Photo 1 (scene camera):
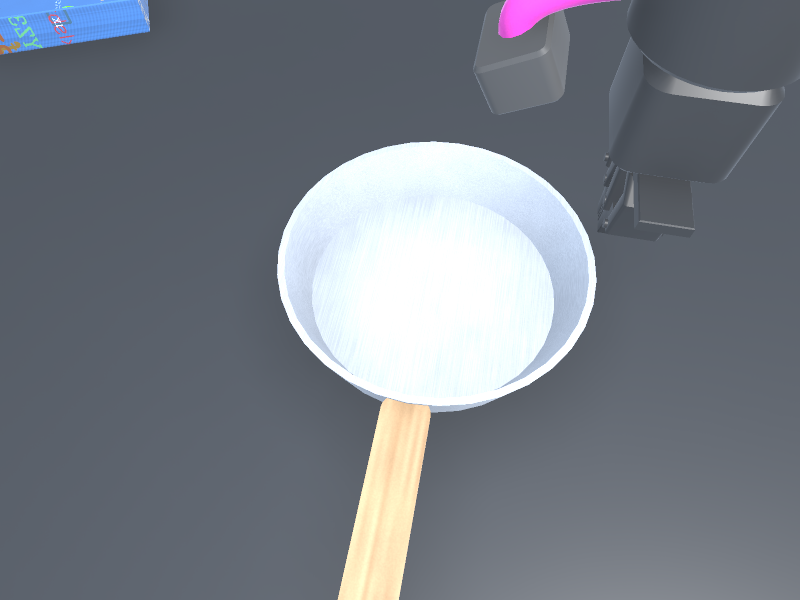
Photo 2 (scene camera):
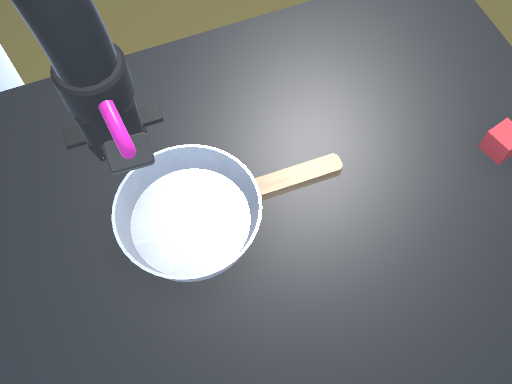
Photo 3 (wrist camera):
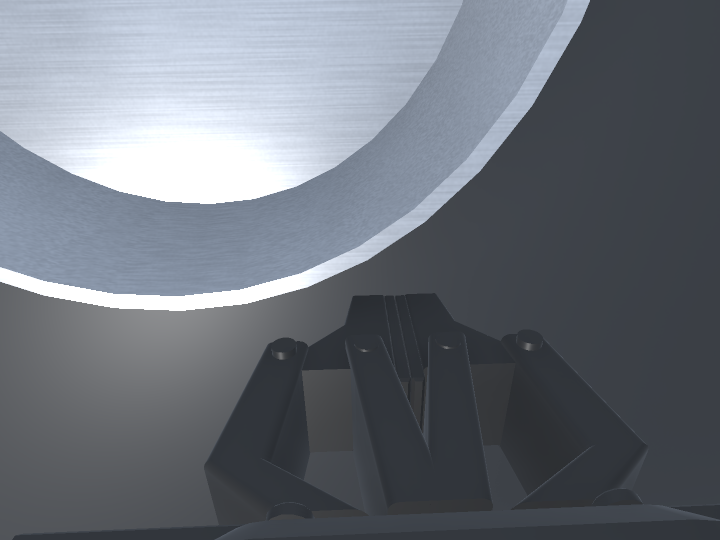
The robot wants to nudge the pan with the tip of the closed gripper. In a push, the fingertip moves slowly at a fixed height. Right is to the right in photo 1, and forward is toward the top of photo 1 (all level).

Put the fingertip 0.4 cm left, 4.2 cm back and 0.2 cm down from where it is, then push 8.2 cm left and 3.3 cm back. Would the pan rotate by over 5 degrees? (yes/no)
yes
